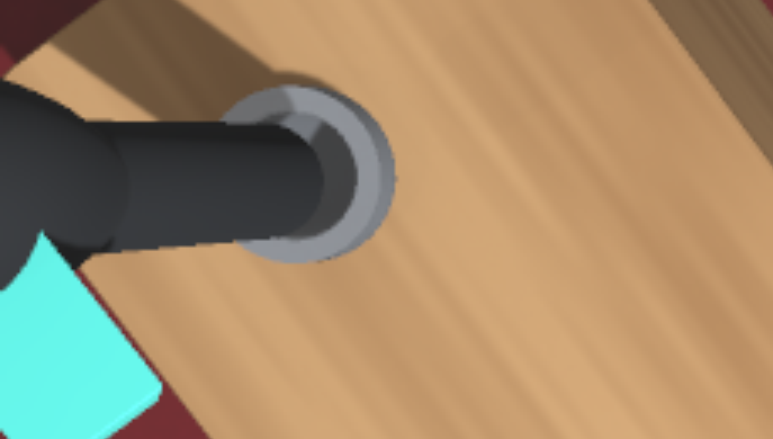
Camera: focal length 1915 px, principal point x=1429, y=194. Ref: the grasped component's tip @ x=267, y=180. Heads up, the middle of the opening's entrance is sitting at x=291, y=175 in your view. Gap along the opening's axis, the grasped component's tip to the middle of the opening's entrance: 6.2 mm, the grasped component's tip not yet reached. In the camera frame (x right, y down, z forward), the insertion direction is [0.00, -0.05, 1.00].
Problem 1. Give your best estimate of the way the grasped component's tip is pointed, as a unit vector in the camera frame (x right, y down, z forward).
[-0.03, -0.03, 1.00]
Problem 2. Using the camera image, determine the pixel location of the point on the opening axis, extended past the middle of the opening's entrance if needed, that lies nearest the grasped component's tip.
x=237, y=179
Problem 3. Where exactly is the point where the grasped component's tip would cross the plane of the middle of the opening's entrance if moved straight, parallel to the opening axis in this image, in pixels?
x=320, y=176
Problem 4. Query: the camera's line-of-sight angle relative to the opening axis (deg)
31°
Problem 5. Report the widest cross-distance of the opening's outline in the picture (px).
128 px
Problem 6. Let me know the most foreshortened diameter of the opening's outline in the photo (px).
123 px
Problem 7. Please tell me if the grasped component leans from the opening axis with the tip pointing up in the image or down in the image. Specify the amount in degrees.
down, 1°
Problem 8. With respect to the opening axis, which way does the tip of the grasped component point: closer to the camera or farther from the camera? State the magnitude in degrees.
farther, 2°
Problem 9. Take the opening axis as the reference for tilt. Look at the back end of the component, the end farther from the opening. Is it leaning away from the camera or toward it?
Toward it
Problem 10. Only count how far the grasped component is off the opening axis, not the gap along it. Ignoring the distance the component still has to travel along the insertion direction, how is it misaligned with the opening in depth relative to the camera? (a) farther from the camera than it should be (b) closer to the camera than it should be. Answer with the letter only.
b
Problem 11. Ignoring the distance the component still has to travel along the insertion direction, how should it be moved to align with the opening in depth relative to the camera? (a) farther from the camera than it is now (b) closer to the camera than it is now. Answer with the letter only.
a
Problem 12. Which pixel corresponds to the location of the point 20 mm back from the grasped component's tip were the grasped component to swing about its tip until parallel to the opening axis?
x=58, y=197
